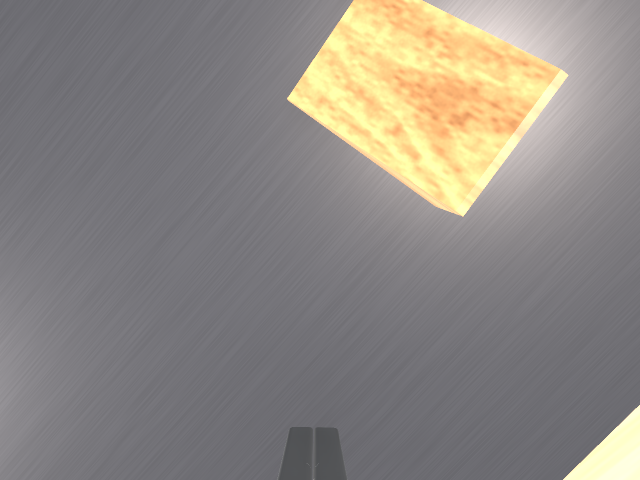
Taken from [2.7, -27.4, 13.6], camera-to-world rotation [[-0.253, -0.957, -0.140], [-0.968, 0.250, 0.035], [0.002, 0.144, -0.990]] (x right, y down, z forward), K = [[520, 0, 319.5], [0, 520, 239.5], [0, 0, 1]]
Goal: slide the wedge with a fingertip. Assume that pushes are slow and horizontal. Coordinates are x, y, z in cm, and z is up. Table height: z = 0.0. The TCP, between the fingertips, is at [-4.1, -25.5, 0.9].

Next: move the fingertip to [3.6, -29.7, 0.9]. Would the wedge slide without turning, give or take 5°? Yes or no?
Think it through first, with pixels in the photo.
The push goes from [313, 435] to [404, 100].
In the photo, it goes mostly up.
The center of mass is at [431, 107].
The push's line passes left of the center of mass.
Pushing up, left of the center of mass, turns it clockwise.
Answer: No
